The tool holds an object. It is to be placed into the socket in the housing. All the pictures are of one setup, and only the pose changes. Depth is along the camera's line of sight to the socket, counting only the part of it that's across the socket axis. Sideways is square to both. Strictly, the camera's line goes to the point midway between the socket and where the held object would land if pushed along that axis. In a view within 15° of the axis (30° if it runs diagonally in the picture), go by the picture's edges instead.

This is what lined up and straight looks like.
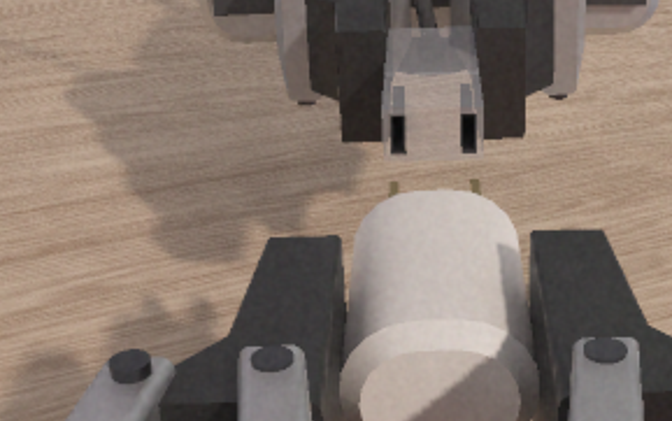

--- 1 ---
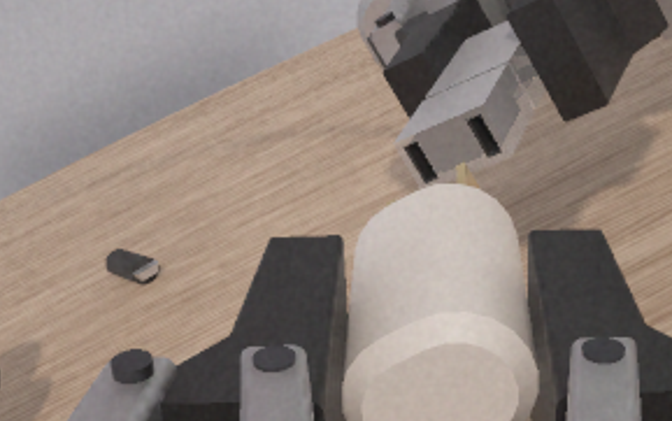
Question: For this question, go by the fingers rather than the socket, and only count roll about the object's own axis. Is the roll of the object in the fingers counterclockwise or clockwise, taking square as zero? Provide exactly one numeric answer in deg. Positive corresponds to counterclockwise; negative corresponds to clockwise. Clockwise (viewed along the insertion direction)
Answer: 28
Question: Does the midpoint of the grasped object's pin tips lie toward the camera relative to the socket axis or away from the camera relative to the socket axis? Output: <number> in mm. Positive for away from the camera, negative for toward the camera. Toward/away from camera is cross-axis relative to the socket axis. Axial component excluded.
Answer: 0.8
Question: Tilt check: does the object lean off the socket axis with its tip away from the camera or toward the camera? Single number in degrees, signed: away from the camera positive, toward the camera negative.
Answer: 11
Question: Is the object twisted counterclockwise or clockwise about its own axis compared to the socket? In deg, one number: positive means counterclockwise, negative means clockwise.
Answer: -1
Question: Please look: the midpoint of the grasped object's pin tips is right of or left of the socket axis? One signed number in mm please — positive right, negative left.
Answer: 1.5
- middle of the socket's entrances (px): (452, 149)
